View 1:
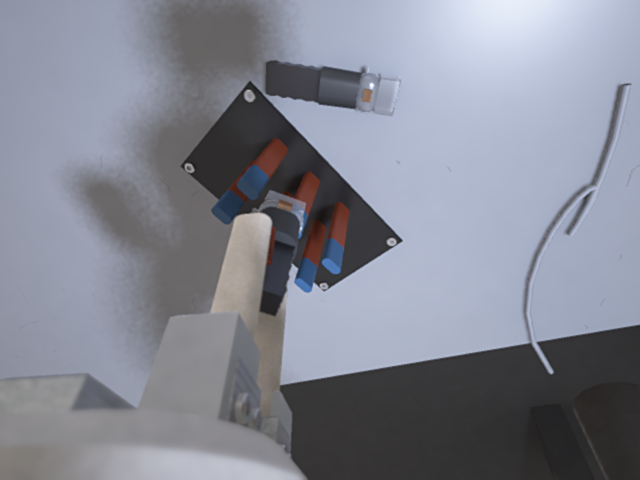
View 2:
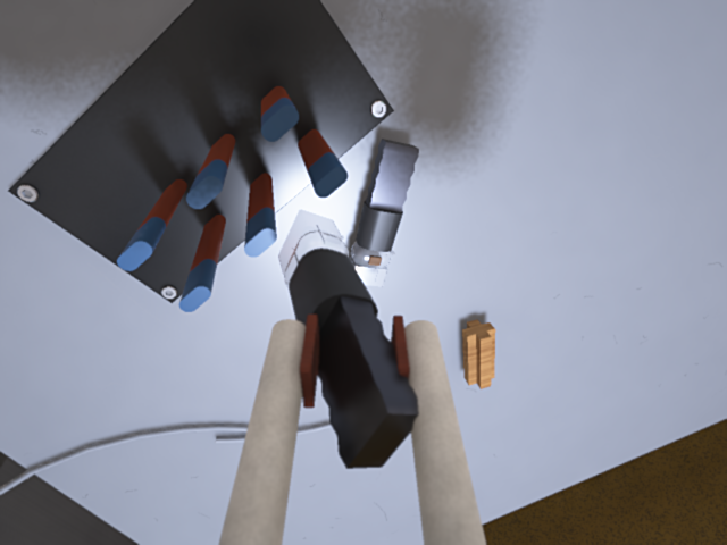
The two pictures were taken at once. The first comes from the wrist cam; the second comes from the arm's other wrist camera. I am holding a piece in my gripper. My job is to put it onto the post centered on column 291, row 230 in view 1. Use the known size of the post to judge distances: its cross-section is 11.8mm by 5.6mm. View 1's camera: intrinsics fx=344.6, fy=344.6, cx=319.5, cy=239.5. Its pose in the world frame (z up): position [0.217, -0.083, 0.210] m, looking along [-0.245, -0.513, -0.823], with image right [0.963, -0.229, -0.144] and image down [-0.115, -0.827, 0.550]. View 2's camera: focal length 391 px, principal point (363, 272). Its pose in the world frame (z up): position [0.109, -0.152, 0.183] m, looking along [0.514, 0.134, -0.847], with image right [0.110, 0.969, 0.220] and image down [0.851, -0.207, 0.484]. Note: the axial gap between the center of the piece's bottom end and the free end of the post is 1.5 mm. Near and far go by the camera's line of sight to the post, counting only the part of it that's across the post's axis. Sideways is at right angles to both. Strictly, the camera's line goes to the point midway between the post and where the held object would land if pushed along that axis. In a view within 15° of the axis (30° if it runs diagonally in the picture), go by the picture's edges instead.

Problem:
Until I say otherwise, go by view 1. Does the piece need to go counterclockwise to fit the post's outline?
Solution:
No
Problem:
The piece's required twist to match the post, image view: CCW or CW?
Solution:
CW
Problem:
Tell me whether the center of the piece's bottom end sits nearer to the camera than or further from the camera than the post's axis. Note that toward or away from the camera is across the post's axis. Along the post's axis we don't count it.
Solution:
nearer
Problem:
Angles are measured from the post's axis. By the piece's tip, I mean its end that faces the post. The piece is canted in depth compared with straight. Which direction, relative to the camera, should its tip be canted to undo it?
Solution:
Toward the camera
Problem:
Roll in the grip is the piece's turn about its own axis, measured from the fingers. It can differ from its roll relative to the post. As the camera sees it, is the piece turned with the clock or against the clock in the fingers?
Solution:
with
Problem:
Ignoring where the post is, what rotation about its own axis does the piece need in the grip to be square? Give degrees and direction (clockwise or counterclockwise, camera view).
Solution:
28° counterclockwise
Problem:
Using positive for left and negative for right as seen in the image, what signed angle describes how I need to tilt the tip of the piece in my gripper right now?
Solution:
-3°
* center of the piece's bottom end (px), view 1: (284, 207)
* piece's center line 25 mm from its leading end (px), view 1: (276, 230)
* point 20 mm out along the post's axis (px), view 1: (282, 253)
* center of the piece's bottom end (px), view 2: (305, 238)
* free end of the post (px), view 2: (260, 243)
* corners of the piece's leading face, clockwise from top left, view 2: (299, 207), (334, 219), (310, 265), (277, 256)
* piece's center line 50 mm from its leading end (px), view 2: (350, 354)
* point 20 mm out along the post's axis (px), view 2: (260, 274)
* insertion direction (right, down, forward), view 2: [-0.22, -0.48, 0.85]
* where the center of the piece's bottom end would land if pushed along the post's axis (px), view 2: (305, 236)
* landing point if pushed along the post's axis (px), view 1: (284, 205)
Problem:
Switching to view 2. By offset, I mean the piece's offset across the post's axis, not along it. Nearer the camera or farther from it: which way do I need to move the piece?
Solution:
Farther from it.
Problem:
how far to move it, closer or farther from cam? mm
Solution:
farther, 1 mm
